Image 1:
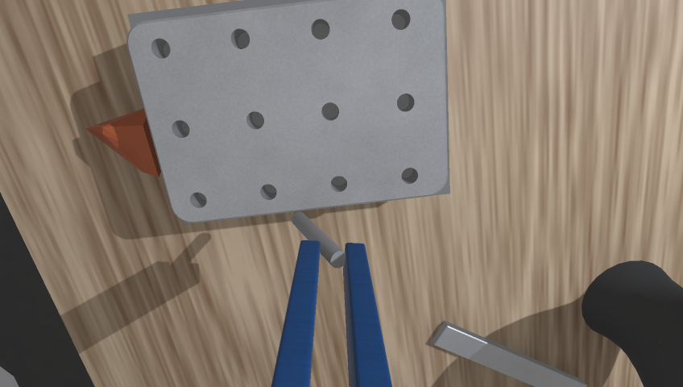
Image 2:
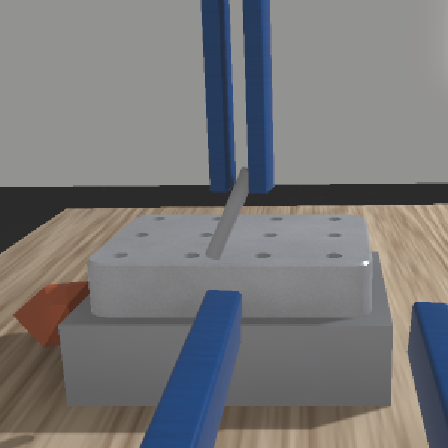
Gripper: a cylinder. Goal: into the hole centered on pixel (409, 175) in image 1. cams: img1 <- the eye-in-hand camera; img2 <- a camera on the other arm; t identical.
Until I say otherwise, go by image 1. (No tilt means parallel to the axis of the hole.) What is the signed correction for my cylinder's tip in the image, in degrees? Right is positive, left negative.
24°
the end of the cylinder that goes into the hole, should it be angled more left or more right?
right
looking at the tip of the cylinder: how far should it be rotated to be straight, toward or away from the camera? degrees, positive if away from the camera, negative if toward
+5°
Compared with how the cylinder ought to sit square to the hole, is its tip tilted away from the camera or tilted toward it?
Toward it
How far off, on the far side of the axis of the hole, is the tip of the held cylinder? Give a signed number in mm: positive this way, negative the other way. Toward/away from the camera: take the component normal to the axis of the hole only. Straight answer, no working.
8
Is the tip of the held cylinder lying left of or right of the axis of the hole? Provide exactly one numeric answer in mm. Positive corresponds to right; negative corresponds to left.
-43
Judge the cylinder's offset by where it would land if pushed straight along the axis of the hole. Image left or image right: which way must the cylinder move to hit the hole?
Image right
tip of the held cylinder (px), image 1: (298, 218)
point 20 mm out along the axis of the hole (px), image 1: (422, 191)
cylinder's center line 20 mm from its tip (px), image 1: (319, 239)
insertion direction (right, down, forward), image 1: [-0.02, -0.30, 0.95]
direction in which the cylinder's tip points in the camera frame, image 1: [-0.44, -0.28, 0.85]
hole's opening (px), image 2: (333, 255)
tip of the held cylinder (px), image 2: (212, 256)
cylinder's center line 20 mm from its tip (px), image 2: (233, 206)
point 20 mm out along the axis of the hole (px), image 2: (333, 203)
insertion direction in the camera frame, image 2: [-0.01, 0.97, 0.25]
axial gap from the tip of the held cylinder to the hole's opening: 3 mm
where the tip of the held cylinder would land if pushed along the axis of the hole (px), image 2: (212, 265)
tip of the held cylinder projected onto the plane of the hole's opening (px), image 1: (299, 215)
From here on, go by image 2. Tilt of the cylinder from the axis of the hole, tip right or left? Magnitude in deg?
24 degrees left
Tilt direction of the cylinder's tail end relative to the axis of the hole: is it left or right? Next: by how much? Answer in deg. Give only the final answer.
24 degrees right
